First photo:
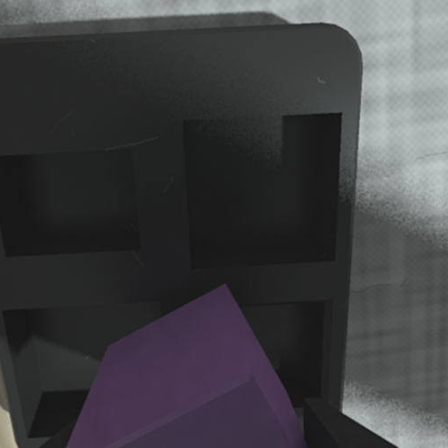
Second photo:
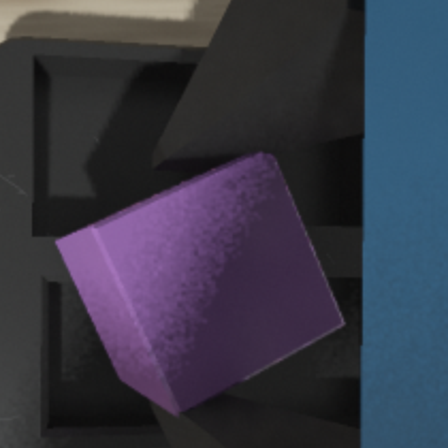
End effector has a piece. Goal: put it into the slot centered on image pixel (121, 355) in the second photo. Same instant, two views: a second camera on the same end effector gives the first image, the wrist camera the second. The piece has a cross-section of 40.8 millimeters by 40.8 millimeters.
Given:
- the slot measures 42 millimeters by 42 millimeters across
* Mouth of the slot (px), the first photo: [263, 363]
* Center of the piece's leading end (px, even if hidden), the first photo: [198, 367]
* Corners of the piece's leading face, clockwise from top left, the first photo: [112, 345], [224, 286], [282, 389], [174, 444]
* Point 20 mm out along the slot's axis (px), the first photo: [276, 407]
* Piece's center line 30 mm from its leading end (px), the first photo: [202, 438]
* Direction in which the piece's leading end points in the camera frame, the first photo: [-0.02, -0.15, 0.99]
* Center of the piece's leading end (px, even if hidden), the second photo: [153, 278]
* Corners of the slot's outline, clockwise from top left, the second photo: [48, 282], [193, 283], [191, 426], [47, 430]
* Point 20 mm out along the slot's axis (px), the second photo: [132, 364]
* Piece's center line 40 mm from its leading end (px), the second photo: [209, 278]
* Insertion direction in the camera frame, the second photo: [-0.13, 0.00, 0.99]
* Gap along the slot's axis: 10 mm
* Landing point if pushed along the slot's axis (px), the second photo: [147, 278]
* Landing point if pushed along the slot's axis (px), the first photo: [197, 348]

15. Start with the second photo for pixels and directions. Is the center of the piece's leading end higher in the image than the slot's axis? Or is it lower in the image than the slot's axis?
Higher

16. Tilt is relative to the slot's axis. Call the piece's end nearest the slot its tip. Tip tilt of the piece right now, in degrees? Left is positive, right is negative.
+6°

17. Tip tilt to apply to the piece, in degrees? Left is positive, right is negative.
-6°

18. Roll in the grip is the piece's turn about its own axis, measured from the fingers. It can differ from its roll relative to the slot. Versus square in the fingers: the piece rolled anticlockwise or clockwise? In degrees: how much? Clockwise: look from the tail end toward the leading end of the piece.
Anticlockwise, 26 degrees

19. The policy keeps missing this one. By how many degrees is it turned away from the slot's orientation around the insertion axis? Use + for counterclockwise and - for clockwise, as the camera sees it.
26°

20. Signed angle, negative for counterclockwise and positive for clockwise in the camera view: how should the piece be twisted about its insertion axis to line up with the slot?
26°

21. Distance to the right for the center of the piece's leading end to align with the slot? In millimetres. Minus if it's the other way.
-8

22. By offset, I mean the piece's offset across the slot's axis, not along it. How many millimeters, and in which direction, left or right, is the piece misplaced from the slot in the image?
8 mm, right
